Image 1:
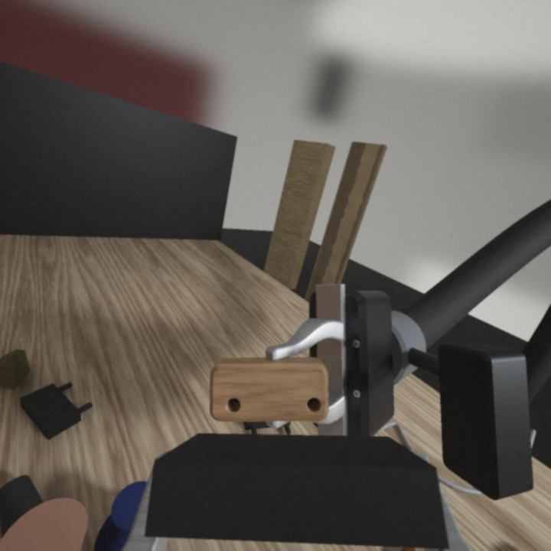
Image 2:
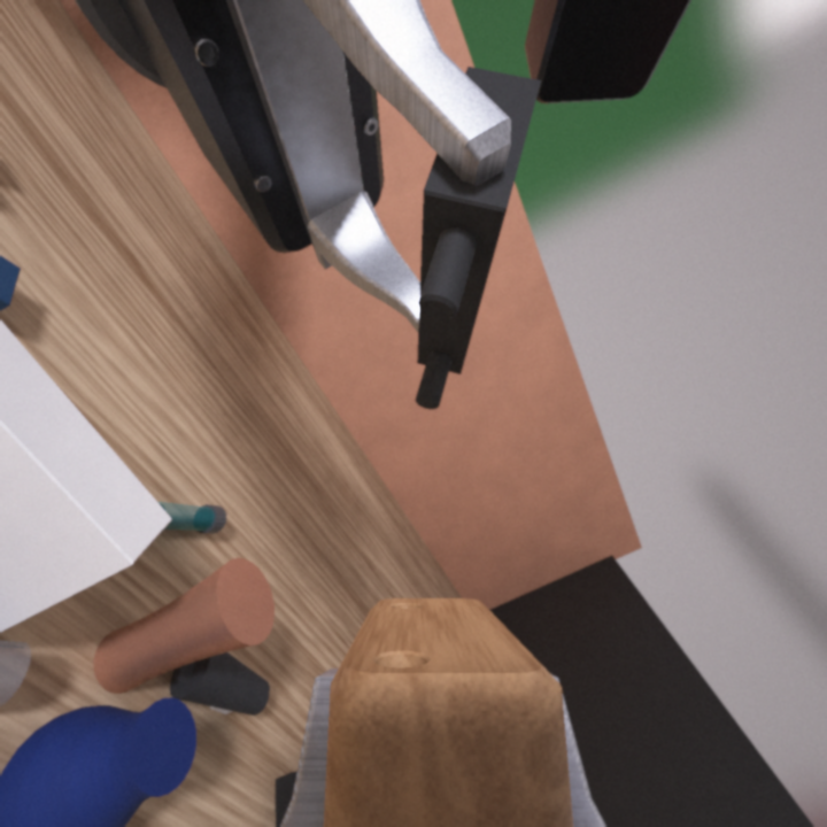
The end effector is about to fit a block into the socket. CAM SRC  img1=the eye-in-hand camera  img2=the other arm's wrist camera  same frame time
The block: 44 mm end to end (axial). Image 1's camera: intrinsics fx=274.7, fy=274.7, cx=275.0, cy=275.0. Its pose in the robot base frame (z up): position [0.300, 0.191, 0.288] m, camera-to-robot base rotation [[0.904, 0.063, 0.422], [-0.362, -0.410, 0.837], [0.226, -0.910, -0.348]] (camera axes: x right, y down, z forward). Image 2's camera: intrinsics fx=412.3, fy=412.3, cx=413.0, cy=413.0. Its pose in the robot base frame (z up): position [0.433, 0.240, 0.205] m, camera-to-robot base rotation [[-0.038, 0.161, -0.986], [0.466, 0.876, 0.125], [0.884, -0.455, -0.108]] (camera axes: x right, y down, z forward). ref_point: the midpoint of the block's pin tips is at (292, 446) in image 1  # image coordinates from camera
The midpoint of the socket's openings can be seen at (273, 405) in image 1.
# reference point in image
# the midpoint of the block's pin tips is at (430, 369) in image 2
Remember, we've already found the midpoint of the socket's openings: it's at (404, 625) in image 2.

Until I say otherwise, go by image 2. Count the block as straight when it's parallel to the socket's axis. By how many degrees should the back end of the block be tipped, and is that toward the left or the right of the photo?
16°, toward the left.

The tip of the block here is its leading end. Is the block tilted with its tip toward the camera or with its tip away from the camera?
It's tilted 4° with its tip toward the camera.

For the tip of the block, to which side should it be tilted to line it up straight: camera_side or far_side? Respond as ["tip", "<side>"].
["tip", "far_side"]

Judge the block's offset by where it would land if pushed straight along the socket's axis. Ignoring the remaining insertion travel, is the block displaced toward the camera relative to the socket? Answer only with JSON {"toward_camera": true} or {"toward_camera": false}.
{"toward_camera": true}

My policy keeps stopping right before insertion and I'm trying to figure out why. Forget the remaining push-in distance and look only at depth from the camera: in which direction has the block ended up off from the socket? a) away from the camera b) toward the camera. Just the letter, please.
b

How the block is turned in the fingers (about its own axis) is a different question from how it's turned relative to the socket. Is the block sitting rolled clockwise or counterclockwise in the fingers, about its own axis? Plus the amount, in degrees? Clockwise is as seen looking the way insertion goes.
0°
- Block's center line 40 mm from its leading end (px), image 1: (291, 494)
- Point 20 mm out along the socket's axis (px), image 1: (273, 423)
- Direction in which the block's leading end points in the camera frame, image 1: [0.06, 0.33, 0.94]
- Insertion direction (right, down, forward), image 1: [0.00, 0.07, 1.00]
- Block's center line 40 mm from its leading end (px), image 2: (474, 219)
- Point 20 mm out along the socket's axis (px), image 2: (405, 514)
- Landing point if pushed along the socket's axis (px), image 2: (433, 634)
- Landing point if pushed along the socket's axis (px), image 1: (286, 395)
